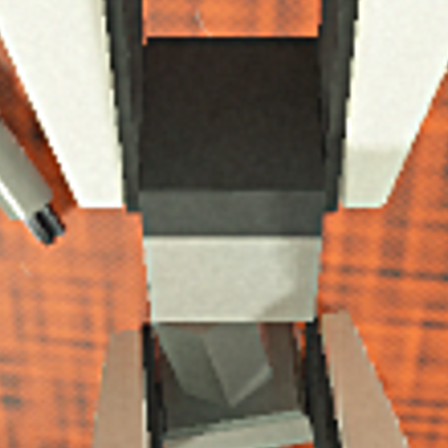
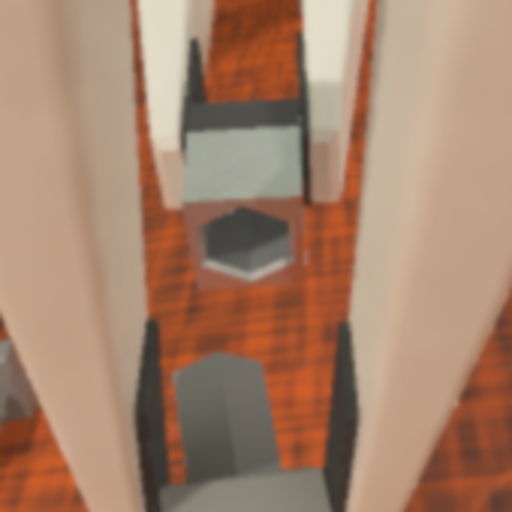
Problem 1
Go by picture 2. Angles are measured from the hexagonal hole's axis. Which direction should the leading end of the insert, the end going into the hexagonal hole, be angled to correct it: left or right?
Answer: right
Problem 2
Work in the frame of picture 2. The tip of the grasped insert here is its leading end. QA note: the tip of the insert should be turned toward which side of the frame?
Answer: Right
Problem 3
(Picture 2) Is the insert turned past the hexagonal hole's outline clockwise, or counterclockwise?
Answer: clockwise
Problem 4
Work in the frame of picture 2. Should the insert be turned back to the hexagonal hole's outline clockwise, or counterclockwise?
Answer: counterclockwise
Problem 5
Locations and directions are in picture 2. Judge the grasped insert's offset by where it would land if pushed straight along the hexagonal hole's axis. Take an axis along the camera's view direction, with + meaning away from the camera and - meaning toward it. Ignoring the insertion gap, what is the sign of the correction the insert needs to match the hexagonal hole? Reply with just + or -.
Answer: -
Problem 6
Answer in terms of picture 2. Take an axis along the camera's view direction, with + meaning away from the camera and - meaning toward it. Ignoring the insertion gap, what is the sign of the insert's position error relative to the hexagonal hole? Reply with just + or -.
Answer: +
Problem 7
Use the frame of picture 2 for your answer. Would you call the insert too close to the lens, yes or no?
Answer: No
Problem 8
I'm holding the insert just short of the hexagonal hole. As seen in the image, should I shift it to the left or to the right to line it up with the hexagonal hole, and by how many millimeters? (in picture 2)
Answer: To the right, 3.8 mm
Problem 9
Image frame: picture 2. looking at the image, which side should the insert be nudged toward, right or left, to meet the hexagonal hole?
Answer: right
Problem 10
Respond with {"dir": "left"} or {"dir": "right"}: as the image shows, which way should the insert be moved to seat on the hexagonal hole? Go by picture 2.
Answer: {"dir": "right"}
